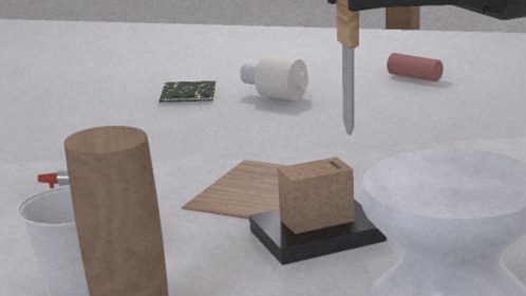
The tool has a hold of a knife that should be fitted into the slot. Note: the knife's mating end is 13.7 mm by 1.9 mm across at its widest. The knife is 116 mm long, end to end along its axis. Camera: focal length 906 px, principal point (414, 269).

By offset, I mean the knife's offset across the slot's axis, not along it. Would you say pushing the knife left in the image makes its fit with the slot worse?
No

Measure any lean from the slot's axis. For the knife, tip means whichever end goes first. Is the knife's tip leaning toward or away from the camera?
It's leaning away from the camera.

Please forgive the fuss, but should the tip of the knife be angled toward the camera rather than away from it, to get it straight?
Yes

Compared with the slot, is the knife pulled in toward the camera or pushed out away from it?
Pushed out

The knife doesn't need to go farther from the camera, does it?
No, it doesn't.
